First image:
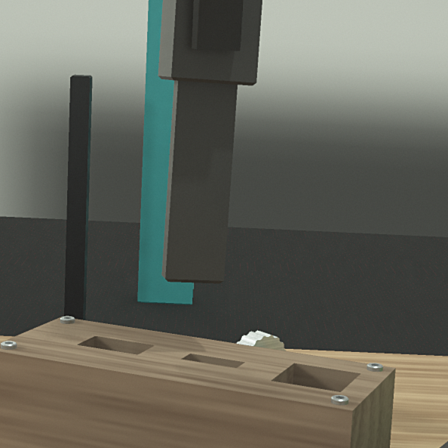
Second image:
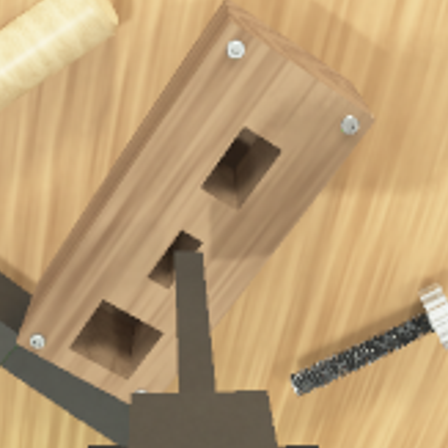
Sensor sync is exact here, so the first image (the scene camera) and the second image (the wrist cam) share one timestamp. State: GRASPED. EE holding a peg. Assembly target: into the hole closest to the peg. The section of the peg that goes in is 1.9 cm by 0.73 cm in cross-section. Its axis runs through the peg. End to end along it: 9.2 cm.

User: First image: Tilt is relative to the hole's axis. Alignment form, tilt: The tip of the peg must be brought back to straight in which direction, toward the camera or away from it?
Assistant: The tip must be brought back 3° away from the camera.

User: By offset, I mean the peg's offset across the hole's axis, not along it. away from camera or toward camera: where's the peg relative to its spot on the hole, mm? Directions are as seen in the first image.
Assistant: away from camera, 3 mm

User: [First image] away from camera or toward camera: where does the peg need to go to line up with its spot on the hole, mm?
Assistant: toward camera, 3 mm

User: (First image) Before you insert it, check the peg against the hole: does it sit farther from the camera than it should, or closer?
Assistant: Farther

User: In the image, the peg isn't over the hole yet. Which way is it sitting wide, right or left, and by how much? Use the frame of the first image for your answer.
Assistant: Left, 8 mm

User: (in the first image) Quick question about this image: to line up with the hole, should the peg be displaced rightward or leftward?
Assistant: It should be displaced rightward.

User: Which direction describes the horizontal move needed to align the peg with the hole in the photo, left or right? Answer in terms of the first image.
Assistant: Right
